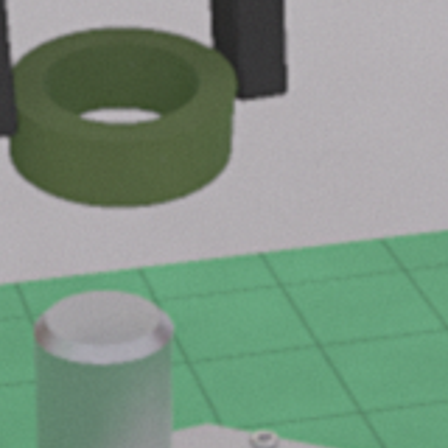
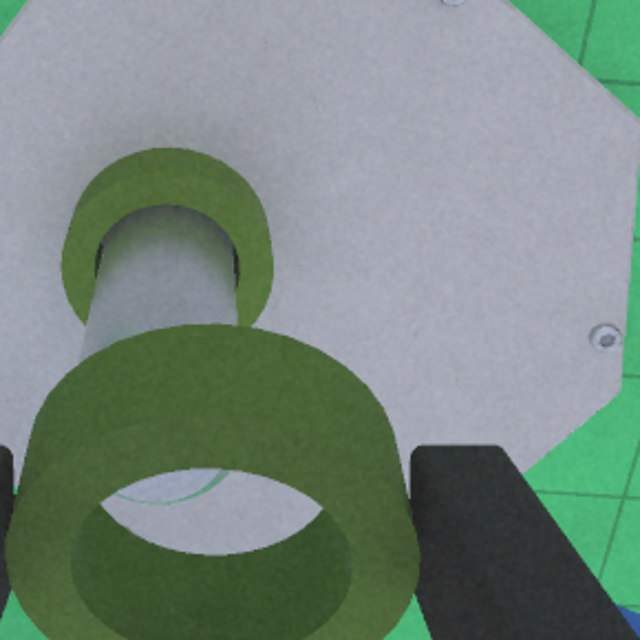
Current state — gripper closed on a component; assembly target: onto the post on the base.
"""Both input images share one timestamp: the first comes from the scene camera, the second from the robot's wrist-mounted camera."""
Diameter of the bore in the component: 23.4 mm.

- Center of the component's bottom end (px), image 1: [119, 149]
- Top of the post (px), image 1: [103, 317]
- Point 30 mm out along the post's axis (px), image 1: [101, 134]
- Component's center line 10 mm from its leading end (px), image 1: [120, 90]
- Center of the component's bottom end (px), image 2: [211, 469]
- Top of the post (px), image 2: [153, 443]
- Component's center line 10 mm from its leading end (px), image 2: [210, 556]
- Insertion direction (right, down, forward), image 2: [0.03, -0.39, 0.92]
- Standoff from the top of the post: 21.3 mm
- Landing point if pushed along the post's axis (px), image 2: [210, 348]
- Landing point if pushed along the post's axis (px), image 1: [119, 274]
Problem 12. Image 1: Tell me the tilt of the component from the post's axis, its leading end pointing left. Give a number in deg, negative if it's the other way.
1
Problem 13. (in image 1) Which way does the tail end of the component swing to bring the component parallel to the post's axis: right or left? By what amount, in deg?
Left, 1°
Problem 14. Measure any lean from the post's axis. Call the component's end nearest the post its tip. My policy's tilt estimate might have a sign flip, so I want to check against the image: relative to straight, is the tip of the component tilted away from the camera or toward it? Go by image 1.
The tip is tilted away from the camera.
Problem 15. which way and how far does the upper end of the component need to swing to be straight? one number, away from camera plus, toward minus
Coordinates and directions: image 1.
+7°
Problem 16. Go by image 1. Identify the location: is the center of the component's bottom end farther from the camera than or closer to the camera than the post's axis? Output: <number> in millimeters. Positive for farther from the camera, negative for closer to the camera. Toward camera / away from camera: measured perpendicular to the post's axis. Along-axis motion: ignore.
14.4
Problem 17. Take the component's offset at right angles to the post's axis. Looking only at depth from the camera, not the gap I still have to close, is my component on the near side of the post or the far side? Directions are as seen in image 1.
It's on the far side.
